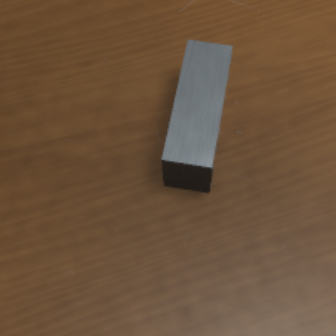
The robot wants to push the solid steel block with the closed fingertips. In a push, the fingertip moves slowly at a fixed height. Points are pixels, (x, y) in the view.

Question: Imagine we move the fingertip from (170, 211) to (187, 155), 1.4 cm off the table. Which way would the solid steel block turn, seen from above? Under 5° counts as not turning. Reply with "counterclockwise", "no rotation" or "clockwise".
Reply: no rotation
